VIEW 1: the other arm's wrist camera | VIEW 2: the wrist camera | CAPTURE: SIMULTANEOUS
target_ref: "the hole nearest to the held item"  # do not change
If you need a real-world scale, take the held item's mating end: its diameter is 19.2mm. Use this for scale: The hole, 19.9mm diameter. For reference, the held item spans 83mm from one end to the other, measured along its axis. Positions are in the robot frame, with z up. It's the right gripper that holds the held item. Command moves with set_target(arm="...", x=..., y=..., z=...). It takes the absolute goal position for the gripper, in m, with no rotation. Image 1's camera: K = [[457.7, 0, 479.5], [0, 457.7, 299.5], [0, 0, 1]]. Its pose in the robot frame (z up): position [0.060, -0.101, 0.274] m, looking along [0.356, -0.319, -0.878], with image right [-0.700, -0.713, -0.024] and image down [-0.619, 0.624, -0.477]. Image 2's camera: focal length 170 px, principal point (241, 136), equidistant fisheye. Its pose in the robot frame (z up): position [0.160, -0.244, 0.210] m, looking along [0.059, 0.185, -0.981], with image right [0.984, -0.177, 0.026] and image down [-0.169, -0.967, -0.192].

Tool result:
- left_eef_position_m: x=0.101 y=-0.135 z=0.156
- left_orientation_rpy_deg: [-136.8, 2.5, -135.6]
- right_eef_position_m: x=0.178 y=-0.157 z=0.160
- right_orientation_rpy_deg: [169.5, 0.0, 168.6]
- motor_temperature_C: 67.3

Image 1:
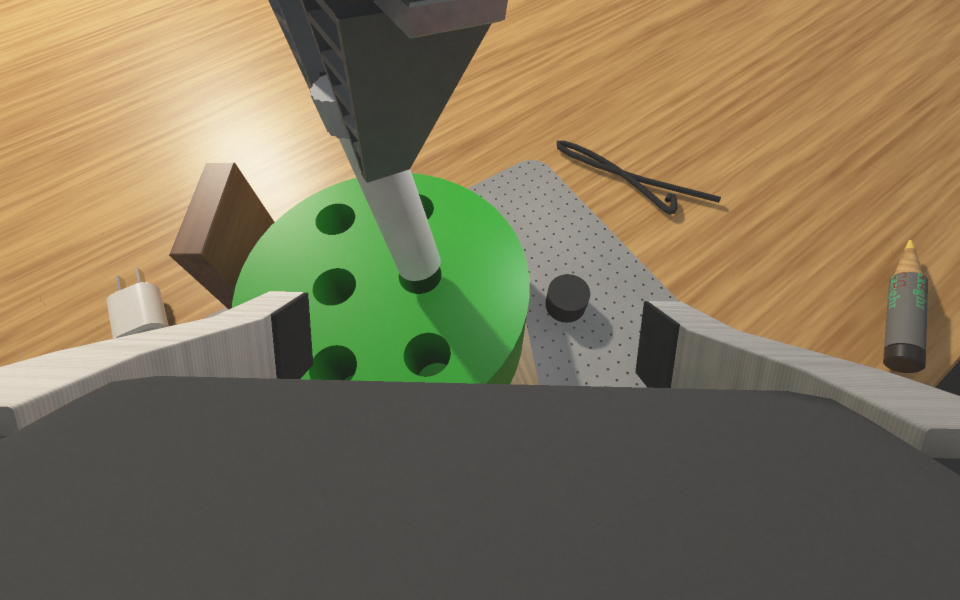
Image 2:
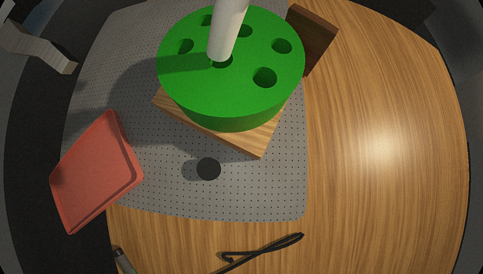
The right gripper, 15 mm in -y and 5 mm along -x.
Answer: set_target(arm="right", x=0.173, y=-0.172, z=0.160)
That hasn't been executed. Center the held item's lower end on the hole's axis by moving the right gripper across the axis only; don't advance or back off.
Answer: set_target(arm="right", x=0.179, y=-0.157, z=0.160)
